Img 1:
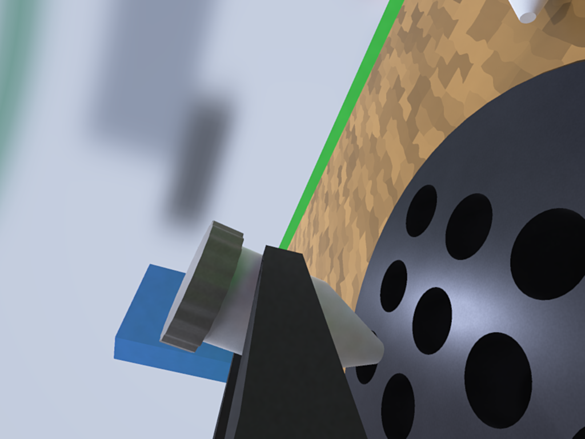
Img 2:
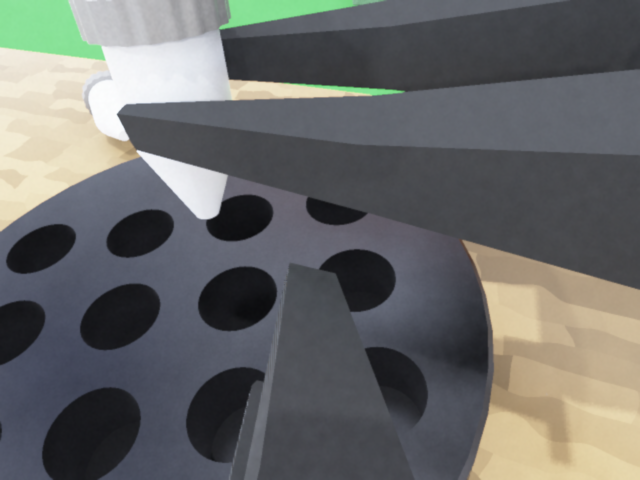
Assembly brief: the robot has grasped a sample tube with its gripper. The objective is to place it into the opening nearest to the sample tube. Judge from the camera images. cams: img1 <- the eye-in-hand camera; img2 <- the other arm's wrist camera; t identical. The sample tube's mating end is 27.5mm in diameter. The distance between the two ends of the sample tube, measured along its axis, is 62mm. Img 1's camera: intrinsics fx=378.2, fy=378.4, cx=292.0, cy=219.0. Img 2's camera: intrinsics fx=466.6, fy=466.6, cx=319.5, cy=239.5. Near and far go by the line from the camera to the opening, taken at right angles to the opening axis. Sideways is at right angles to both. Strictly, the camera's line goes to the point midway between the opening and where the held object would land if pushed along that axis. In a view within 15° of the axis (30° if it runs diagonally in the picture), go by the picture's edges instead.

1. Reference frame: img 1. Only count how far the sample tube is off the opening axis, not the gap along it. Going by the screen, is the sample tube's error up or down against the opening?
The error is down on the screen.

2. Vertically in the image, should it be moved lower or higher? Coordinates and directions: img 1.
Higher

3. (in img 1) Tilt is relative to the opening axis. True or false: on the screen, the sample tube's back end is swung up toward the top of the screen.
True

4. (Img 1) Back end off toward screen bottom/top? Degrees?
Toward screen top, 6°

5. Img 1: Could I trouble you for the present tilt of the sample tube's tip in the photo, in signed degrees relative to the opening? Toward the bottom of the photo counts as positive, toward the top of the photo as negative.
+6°

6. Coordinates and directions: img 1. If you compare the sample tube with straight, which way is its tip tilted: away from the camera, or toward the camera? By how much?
Away from the camera, 6 degrees

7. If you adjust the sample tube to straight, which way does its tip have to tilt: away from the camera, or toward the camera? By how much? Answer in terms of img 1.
Toward the camera, 6 degrees

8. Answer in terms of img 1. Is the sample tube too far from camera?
No
